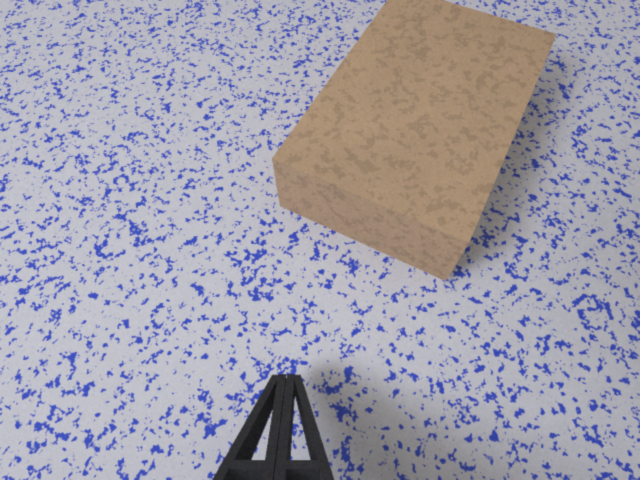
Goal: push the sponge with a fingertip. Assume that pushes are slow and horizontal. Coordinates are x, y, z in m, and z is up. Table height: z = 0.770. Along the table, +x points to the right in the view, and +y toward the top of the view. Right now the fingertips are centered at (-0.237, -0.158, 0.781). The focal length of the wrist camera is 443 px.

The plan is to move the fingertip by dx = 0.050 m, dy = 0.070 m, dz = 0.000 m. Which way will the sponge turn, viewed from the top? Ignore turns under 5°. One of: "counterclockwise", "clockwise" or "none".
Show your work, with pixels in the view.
The push goes from (286, 382) to (442, 165).
In the view, it goes mostly up.
The center of mass is at (419, 119). Projected to the push's height, it's at (418, 123).
The push's line passes right of the center of mass.
Pushing up, right of the center of mass, turns it counterclockwise.
Answer: counterclockwise
